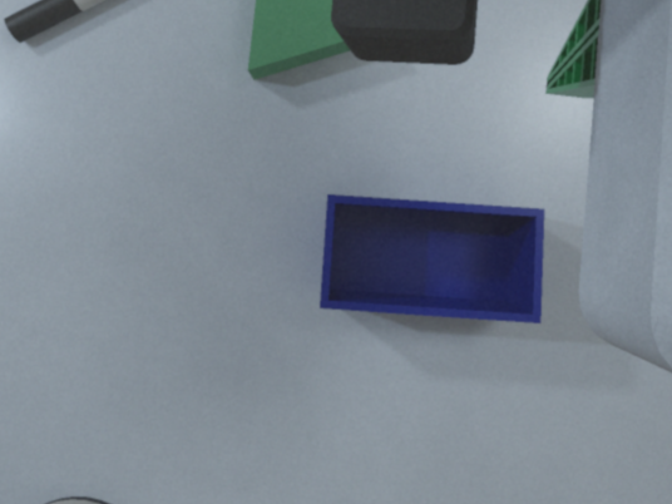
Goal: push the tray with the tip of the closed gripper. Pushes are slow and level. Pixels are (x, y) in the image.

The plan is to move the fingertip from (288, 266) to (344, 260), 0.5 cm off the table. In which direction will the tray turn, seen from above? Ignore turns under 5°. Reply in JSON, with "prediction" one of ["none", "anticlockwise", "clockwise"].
{"prediction": "none"}
